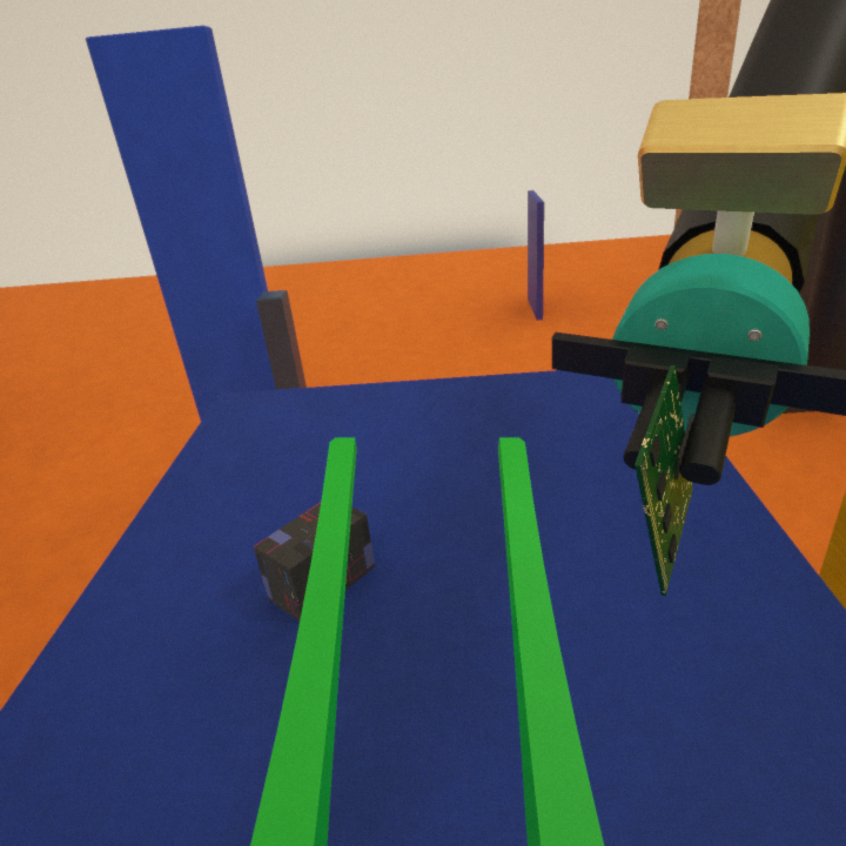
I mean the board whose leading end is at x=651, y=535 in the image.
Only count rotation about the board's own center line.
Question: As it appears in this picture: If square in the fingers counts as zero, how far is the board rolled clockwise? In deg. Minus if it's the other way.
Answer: -13
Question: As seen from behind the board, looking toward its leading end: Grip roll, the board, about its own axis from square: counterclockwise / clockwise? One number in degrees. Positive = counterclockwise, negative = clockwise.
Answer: -13
